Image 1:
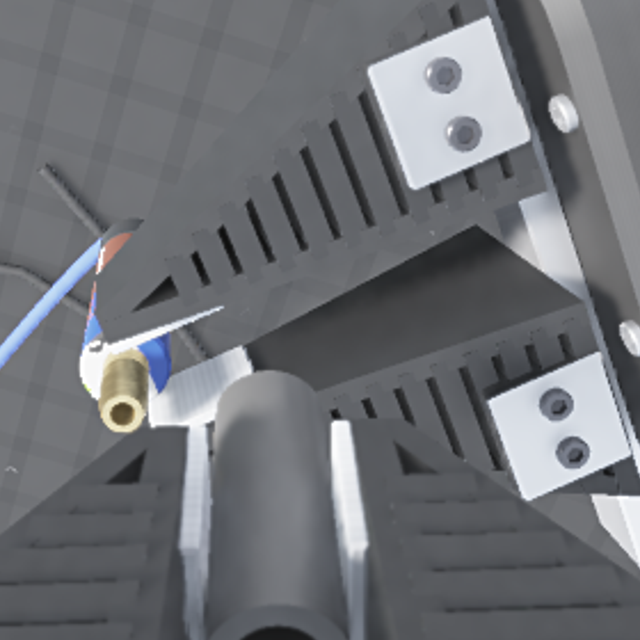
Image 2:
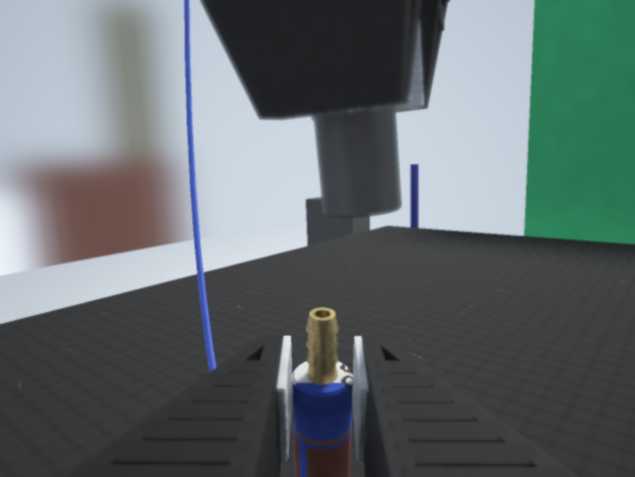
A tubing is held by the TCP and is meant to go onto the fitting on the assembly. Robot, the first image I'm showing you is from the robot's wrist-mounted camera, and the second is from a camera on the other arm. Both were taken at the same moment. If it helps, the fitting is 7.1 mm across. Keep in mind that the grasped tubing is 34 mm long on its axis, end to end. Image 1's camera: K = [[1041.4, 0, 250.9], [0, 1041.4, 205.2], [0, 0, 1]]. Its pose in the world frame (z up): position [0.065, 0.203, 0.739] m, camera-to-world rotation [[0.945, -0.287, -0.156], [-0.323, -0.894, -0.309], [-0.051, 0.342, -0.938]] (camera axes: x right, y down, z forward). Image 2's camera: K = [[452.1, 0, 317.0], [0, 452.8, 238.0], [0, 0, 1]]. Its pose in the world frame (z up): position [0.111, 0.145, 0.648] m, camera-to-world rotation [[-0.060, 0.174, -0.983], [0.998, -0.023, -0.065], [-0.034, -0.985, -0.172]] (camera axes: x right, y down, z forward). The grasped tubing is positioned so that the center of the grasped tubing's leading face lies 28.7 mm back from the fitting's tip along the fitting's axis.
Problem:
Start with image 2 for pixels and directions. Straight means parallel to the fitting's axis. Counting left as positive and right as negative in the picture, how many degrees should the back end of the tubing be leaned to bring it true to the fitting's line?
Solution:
-6°
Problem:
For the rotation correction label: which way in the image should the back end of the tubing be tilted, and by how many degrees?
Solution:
Right, 6°
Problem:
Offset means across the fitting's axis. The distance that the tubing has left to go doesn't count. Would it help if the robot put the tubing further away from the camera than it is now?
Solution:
Yes
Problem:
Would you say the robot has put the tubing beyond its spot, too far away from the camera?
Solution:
No
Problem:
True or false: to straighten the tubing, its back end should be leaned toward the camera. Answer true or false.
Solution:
true
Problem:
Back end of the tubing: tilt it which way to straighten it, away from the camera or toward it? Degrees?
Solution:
Toward the camera, 7°
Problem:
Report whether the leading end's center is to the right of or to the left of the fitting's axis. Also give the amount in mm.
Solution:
Right, 6.8 mm
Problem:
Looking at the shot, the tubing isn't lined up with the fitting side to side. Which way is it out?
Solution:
Right
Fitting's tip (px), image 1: [122, 414]
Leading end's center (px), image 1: [268, 415]
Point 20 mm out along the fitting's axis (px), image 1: [117, 489]
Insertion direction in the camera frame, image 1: [-0.09, -0.26, 0.96]
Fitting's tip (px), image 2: [322, 313]
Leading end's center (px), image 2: [362, 210]
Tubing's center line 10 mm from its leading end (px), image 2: [356, 142]
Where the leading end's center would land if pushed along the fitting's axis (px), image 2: [357, 373]
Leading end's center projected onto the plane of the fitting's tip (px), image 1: [246, 320]
